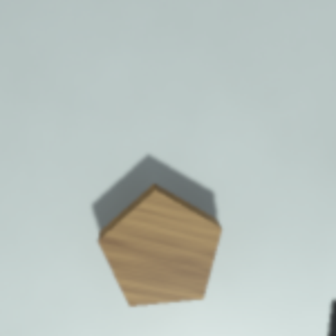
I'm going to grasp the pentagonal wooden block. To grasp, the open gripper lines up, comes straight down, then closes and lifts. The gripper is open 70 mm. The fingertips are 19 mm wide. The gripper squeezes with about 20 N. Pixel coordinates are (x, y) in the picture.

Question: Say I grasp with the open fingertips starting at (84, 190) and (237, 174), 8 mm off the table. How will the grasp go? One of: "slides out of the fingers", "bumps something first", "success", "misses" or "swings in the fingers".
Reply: slides out of the fingers
